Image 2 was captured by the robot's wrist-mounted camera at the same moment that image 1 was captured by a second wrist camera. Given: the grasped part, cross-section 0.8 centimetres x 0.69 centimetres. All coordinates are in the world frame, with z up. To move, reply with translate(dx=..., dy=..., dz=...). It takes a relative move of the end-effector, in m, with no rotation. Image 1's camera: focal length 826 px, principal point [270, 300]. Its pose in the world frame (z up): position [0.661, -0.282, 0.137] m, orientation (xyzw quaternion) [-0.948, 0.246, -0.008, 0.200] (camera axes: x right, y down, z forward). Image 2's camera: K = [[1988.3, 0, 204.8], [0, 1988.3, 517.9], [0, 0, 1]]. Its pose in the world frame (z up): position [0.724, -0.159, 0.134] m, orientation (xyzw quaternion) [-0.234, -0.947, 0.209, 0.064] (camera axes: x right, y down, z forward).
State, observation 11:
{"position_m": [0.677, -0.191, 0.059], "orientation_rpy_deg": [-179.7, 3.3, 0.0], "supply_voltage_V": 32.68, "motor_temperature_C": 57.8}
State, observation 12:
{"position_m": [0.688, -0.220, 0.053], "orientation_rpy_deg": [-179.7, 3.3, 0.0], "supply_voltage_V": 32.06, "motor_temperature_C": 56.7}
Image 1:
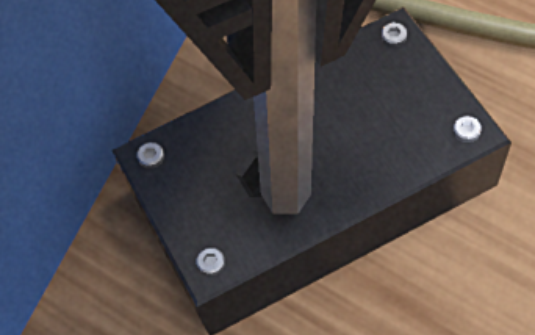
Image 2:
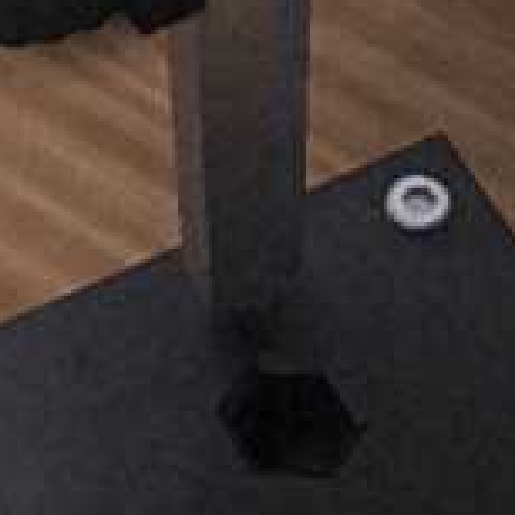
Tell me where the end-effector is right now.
[0.688, -0.220, 0.053]
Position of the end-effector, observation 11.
[0.677, -0.191, 0.059]
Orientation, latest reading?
[-179.7, 3.3, 0.0]
